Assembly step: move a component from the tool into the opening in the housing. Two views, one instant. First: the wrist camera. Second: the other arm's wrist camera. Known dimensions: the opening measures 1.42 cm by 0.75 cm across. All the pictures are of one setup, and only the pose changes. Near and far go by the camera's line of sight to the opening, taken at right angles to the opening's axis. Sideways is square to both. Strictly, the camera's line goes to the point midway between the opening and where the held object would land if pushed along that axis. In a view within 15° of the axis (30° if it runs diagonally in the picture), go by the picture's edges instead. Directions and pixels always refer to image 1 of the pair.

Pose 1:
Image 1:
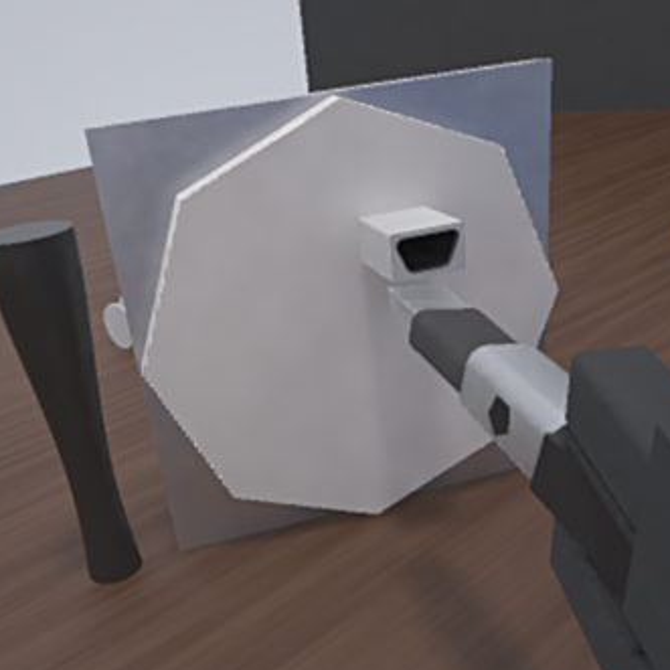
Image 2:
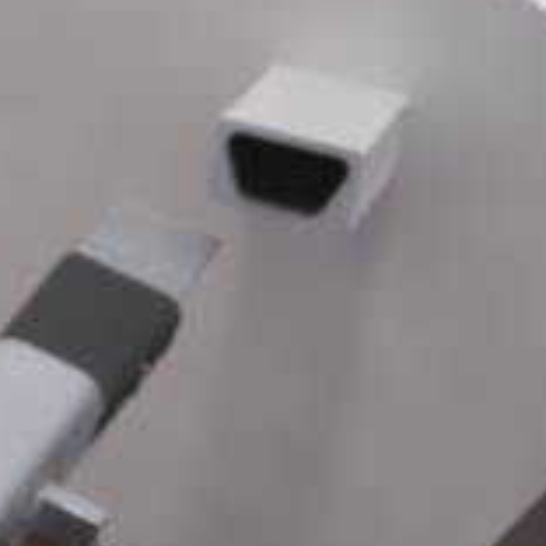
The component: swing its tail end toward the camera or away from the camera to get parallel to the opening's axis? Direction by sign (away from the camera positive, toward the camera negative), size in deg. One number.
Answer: -3.7

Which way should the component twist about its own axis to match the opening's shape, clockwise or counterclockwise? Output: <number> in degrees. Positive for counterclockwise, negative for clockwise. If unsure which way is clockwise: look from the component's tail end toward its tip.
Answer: 10.6

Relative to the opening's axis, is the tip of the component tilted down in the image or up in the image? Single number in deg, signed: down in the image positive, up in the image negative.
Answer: -4.8

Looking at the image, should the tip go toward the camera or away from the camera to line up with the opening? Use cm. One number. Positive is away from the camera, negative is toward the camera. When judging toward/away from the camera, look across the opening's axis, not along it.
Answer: 0.4
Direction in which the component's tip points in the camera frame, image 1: [-0.25, -0.48, 0.84]
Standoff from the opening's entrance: 1.3 cm

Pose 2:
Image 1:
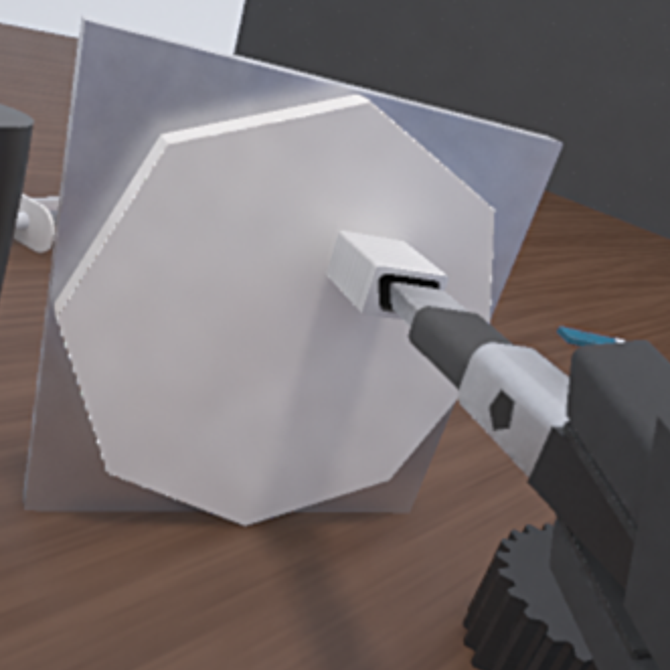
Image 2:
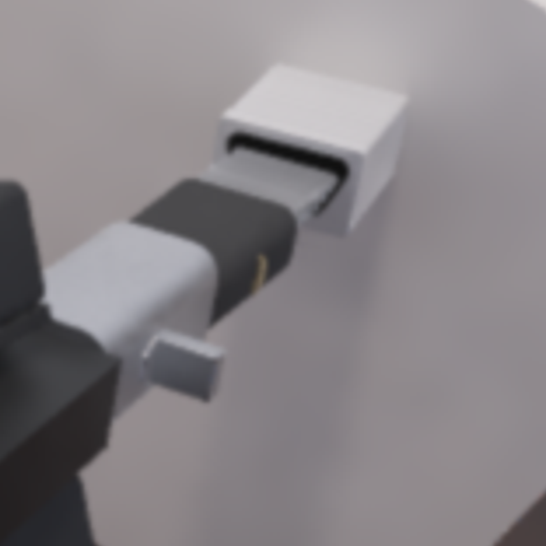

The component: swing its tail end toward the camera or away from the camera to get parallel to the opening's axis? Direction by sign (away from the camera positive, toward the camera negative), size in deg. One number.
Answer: 4.8

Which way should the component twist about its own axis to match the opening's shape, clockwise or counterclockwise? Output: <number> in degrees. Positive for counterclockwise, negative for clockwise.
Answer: -0.6

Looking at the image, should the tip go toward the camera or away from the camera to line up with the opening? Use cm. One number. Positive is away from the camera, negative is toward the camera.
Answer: -0.1
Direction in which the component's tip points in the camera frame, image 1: [-0.25, -0.48, 0.84]
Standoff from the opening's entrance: 0.2 cm

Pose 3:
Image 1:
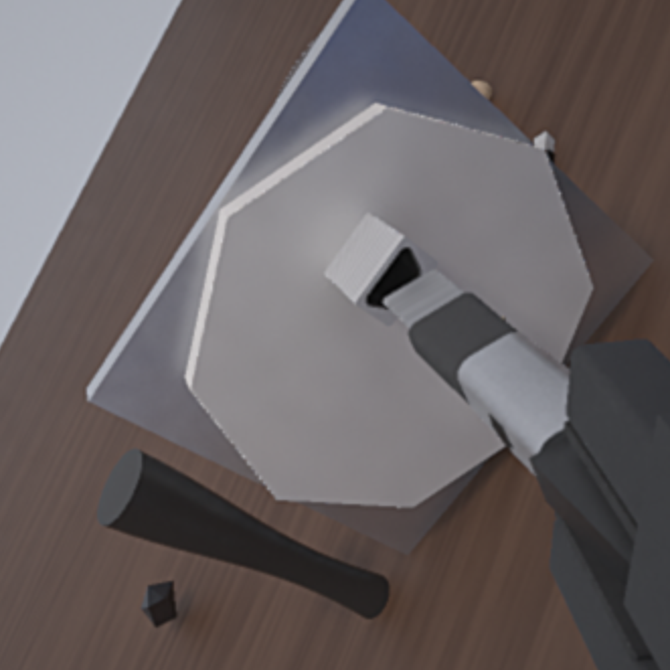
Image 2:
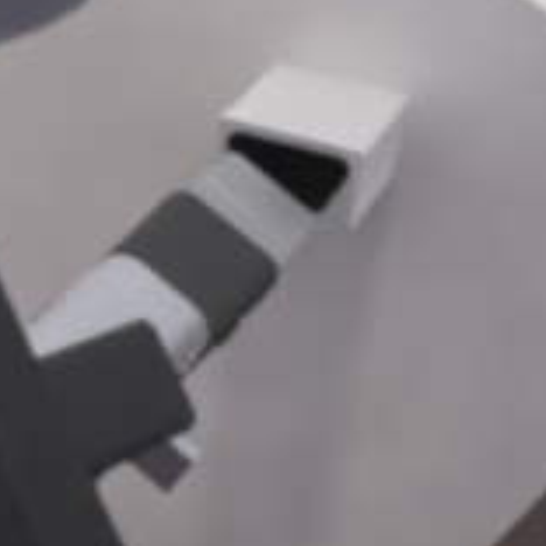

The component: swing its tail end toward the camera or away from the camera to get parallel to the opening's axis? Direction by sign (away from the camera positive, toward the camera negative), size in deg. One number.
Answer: 0.0

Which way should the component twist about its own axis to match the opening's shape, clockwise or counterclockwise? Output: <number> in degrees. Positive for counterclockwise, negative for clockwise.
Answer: 25.0

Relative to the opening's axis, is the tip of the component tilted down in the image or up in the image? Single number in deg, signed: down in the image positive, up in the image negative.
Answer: -2.1

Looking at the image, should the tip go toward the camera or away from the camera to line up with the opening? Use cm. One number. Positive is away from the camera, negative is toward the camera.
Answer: 0.0
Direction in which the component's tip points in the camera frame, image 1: [-0.25, -0.48, 0.84]
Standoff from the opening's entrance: 0.9 cm

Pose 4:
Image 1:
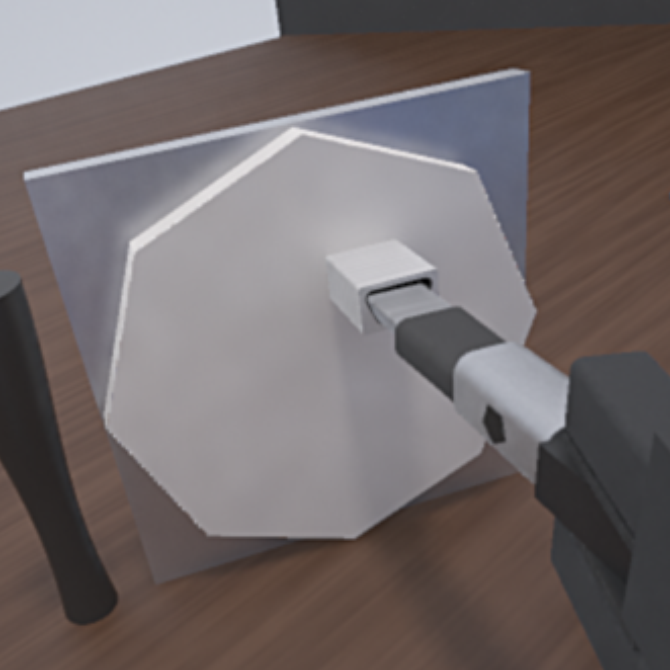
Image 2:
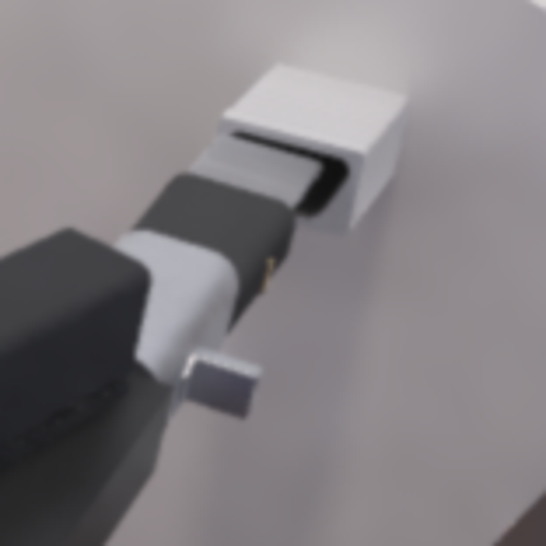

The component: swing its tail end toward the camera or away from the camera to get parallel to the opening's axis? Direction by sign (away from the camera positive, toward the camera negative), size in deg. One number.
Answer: -1.4

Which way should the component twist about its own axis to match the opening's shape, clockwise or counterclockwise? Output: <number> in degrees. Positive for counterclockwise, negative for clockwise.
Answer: 2.6

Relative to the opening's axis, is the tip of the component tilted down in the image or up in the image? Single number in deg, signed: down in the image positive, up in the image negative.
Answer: 1.9

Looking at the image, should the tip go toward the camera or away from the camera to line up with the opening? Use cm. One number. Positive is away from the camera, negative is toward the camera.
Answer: 0.2
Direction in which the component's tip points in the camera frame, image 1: [-0.32, -0.46, 0.83]
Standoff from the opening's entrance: 0.2 cm
